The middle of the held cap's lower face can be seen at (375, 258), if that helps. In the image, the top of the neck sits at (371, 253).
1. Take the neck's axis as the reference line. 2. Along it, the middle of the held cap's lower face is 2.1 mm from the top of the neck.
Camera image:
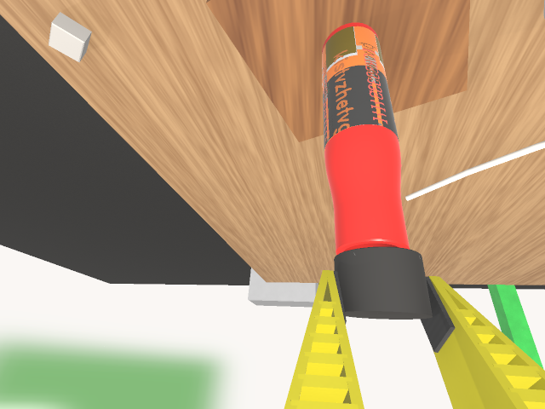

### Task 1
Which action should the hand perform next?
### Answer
Swing the held cap's tail end 4 degrees nearer to the camera, pivoting on its leading end. Shift the held cap 1 mm to the left and 1 mm further from the camera. Then guide it straight on.
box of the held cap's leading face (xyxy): [334, 246, 421, 267]
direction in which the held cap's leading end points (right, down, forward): [0.06, -0.90, 0.43]
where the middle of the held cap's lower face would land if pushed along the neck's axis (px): (375, 253)
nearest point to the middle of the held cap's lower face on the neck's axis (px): (372, 259)
